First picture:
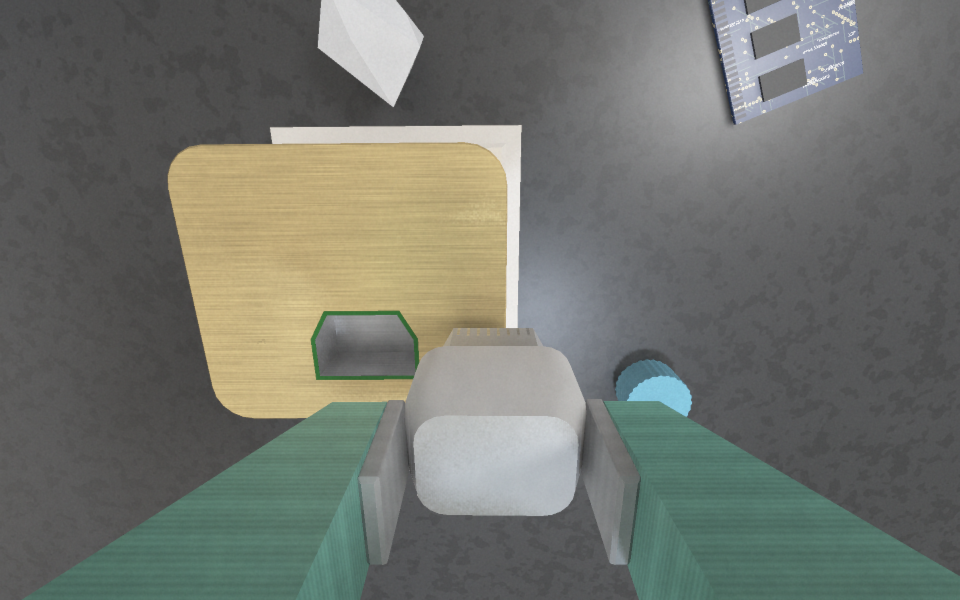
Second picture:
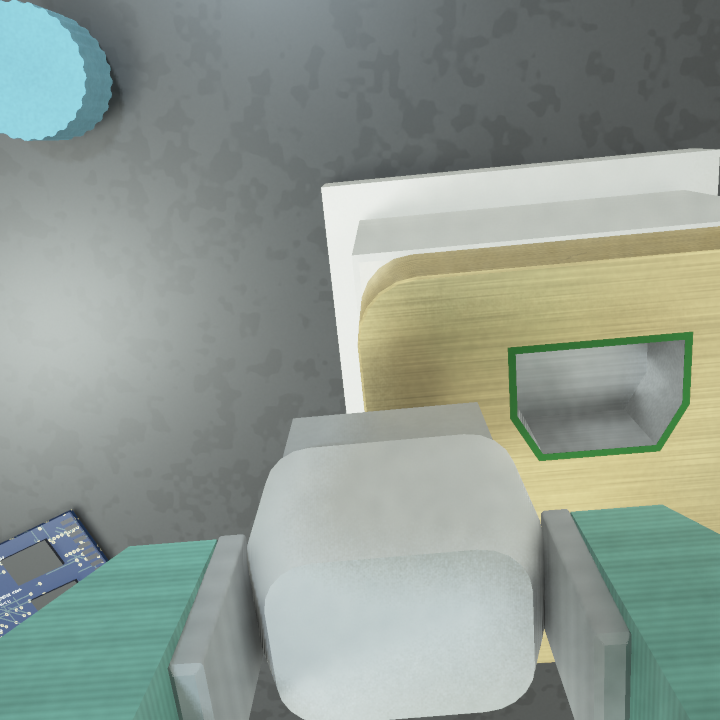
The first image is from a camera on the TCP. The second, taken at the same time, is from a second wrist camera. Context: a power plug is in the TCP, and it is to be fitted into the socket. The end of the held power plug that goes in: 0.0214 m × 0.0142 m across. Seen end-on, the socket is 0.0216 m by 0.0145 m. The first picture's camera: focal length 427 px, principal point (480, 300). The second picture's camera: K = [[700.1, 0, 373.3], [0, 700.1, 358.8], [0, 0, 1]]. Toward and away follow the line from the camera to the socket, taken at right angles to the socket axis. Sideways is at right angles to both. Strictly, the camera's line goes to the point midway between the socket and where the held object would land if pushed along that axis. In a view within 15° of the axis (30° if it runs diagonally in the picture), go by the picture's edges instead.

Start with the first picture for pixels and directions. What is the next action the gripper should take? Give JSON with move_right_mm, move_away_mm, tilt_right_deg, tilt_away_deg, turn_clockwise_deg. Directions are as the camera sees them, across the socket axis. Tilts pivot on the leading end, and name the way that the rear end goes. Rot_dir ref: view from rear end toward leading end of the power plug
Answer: {"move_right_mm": -26.2, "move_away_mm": 10.1, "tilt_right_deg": 1, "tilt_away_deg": 0, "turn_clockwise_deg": 0}
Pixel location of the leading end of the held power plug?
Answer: (493, 361)
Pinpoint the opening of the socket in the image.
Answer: (364, 346)
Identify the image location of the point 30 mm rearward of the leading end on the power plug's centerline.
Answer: (495, 465)
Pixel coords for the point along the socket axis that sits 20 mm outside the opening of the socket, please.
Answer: (335, 392)
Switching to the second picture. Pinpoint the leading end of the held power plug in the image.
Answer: (390, 464)
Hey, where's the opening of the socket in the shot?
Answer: (599, 399)
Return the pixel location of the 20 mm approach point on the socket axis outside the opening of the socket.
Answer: (657, 468)
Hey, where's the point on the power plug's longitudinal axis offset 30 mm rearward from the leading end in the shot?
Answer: (401, 637)
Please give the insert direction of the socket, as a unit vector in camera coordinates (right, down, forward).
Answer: [0.01, -0.31, 0.95]
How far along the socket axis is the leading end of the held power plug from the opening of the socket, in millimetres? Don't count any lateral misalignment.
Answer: 11.1 mm
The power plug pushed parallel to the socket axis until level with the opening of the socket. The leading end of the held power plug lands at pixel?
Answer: (388, 427)
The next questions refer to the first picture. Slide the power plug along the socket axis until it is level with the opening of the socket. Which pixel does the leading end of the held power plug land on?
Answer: (492, 339)
